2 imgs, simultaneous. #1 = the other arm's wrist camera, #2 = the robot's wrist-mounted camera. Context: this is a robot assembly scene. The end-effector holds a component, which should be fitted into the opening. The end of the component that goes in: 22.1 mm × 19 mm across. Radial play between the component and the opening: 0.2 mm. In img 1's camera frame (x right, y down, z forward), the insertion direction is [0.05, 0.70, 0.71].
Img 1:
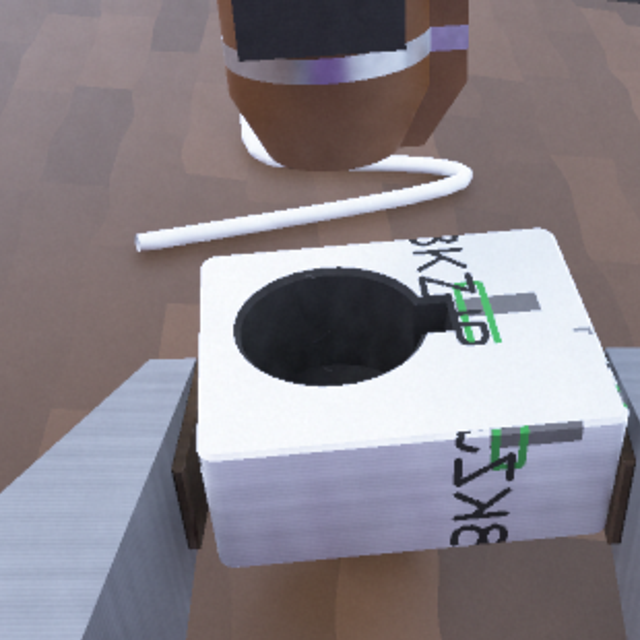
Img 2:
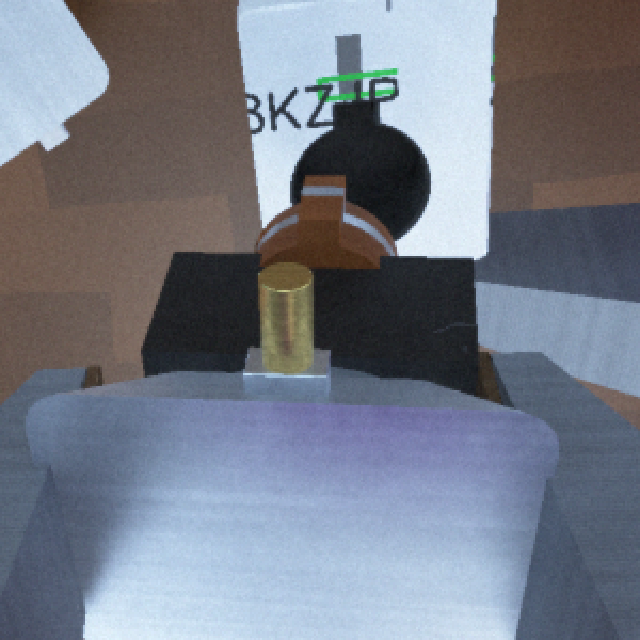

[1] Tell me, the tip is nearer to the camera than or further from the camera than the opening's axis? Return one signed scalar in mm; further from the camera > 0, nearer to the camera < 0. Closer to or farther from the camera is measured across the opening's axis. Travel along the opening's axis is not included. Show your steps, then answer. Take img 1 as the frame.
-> Img 1: tip at [334, 144], opening at [330, 322]
Img 2: tip at [328, 242], opening at [360, 190]
Let g be the gap along the axis, d the offset away from img 1's camera, and s the offset to the right in img 1
s ≈ 1.4 mm
In img 1 it looks 17.0 mm out along the axis: 0.8 g + 0.6 d = 17.0
In img 2 it looks -5.2 mm across the axis (right is positive): -0.99 d + 0.13 s = -5.2
Solving: g = 17.2 mm, d = 5.4 mm
Answer: 5.4
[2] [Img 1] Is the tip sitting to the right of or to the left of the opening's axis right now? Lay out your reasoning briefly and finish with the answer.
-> Tip at [334, 144], opening at [330, 322]
Gap along the axis ≈ 17.3 mm
Pushed straight in, it lands at [342, 291]
Its miss has a component of 13.3 px to the right
Scale that way ≈ 9.3 px/mm
Offset = 13.3 / 9.3 = 1.4 mm
Answer: Right
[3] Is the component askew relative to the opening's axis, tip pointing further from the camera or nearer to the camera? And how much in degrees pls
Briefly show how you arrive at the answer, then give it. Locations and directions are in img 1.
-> If it were straight, the component would be seen about 63° from end-on
It's seen about 69° from end-on
Its tail end leans 69 - 63 = 6° further from the camera, so its tip points nearer to the camera
Answer: Nearer, 6°
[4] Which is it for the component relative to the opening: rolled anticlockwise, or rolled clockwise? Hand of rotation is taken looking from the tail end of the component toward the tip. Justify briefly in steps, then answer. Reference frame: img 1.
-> Across its tip, its midline runs from [257, 149] to [411, 139]
Matched to the opening, that would run from [257, 152] to [410, 137]
So it's rolled about 4° clockwise
Answer: Clockwise
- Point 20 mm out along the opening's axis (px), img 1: [318, 146]
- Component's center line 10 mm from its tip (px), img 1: [326, 37]
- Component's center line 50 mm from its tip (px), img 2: [293, 501]
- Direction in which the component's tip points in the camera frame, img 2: [0.13, -0.68, 0.72]
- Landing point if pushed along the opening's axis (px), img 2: [323, 183]
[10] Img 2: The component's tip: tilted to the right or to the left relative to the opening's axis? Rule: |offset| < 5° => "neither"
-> Right
